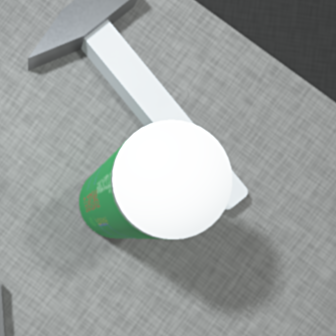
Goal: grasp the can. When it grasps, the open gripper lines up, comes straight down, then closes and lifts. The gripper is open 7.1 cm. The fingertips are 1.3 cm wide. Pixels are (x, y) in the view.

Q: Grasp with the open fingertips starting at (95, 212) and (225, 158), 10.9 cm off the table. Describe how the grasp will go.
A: It's held firmly, and lifts cleanly.
